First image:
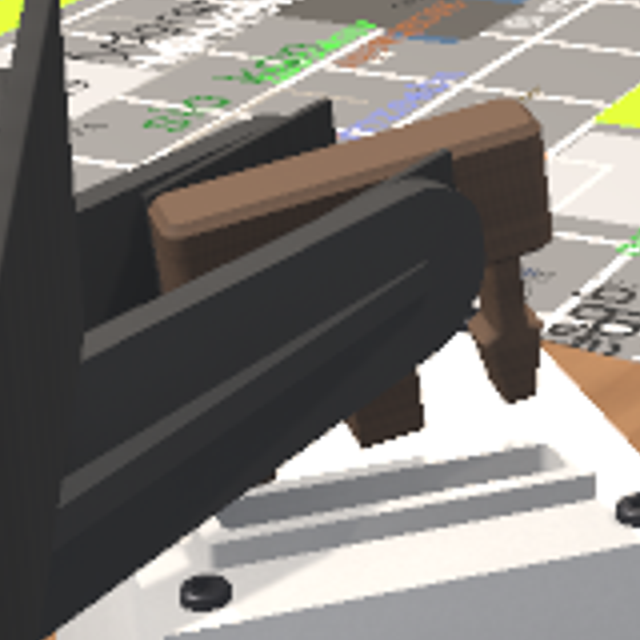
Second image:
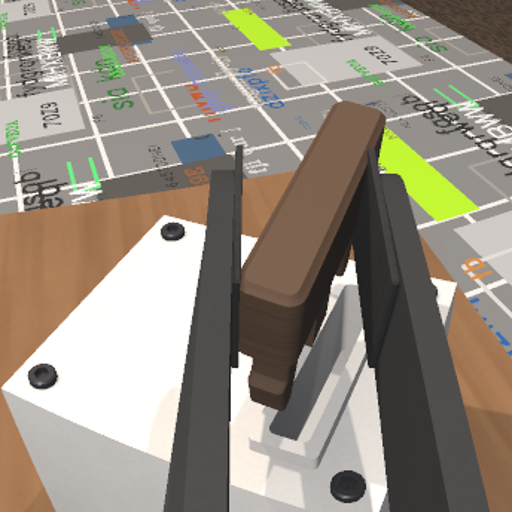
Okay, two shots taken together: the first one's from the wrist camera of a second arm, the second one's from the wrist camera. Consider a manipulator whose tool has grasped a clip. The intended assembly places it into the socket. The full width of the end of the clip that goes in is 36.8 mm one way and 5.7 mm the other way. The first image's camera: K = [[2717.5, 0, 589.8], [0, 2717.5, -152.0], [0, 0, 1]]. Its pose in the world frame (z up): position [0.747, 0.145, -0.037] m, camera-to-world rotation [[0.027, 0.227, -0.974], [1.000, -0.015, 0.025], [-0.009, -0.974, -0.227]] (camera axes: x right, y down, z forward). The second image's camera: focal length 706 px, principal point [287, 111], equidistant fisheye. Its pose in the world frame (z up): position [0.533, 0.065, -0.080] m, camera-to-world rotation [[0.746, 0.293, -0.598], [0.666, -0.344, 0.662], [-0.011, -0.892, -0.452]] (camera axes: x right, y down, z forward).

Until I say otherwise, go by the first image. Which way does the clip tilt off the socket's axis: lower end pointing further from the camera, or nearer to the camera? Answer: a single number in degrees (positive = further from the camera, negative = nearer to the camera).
10
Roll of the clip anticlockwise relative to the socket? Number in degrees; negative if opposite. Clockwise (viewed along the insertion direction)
2
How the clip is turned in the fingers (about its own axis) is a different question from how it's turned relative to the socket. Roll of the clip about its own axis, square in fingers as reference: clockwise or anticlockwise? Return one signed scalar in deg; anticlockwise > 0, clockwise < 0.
-23
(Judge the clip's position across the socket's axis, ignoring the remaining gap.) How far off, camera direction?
5 mm too far from the camera.
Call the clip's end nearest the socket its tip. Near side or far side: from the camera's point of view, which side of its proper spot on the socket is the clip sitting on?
Far side
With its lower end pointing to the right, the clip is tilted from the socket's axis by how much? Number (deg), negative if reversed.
6
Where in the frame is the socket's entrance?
[391, 485]
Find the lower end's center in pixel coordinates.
[385, 428]
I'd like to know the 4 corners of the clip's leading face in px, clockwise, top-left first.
[229, 462], [518, 369], [538, 395], [244, 491]
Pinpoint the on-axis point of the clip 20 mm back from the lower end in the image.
[362, 268]
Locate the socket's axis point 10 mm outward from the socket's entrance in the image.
[389, 397]
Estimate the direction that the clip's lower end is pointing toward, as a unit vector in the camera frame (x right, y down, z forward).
[0.09, 0.91, 0.39]
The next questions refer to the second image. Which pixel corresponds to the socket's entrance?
[329, 355]
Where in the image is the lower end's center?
[302, 326]
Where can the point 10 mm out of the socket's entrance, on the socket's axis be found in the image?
[330, 312]
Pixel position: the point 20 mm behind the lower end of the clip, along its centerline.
[313, 248]
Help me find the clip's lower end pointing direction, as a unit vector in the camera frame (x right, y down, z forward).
[-0.06, 0.79, 0.60]
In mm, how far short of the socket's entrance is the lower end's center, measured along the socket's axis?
4 mm
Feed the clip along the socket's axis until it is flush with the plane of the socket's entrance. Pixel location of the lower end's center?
[302, 343]
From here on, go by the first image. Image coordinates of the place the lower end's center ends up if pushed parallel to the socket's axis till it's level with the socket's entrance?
[386, 463]
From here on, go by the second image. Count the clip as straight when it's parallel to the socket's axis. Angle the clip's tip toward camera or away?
toward
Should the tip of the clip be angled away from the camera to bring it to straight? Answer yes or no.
no
